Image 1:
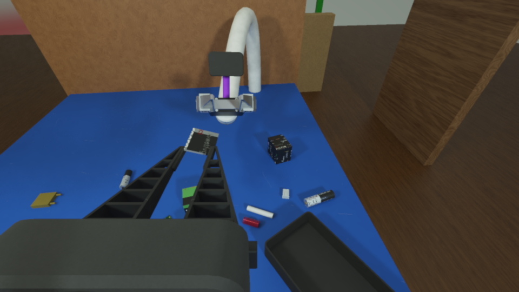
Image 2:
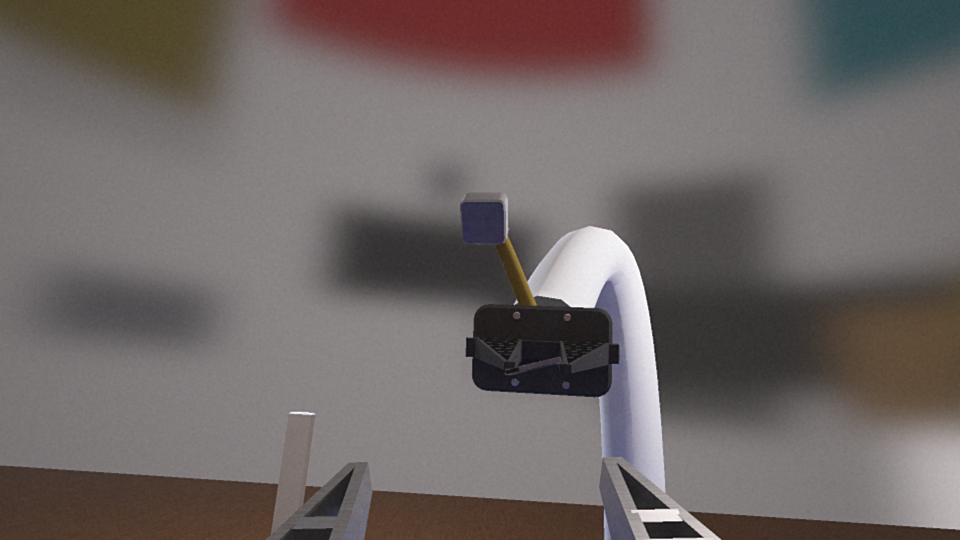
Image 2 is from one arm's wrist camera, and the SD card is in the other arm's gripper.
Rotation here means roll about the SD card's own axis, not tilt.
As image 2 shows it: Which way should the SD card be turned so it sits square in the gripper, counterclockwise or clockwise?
clockwise

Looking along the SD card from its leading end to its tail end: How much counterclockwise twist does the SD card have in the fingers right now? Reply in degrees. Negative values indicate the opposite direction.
16.0

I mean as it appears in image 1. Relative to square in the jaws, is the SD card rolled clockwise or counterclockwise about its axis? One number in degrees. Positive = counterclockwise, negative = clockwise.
-16.0

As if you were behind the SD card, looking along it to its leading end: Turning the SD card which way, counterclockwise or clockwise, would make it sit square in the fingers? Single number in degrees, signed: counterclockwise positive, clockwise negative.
16.0
